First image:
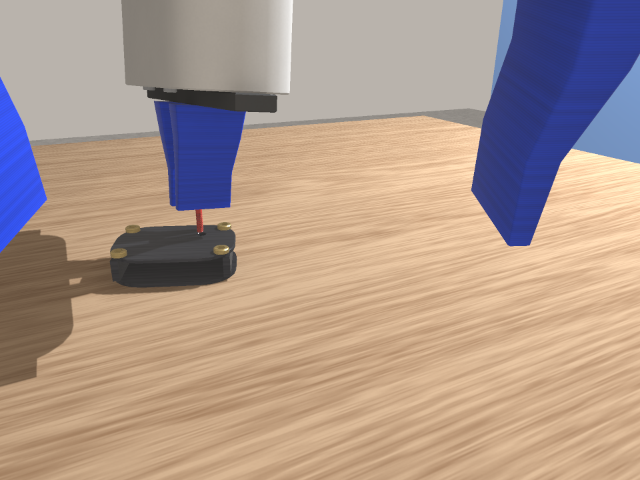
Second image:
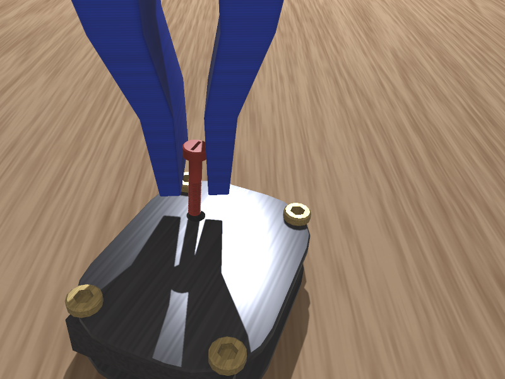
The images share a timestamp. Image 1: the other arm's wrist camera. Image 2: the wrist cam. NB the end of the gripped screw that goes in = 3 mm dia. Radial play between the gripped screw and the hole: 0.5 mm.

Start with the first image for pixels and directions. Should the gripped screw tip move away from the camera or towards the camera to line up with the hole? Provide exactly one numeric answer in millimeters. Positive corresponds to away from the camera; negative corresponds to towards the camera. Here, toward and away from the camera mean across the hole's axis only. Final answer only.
-0.2

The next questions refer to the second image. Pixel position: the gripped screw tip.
(194, 212)

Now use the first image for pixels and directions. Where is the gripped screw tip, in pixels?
(200, 231)

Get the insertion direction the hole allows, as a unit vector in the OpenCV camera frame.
[-0.01, 0.92, 0.38]

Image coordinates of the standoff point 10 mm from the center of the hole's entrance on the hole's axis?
(200, 213)

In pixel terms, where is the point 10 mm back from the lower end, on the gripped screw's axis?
(198, 210)

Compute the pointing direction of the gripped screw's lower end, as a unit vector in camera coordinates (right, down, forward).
[-0.02, 0.92, 0.39]

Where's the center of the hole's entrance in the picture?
(201, 234)

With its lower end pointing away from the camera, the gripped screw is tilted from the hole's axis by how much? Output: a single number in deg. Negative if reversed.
+1

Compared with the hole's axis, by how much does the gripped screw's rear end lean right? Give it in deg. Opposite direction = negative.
0

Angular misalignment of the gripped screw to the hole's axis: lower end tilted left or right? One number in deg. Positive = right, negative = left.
0

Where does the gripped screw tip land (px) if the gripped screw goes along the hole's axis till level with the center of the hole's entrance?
(200, 234)

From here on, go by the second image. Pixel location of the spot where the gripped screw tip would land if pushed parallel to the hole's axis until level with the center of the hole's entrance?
(194, 216)

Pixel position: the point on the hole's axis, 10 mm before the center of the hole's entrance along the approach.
(196, 181)

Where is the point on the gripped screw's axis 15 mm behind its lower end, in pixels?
(195, 158)

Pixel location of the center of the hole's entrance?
(196, 215)
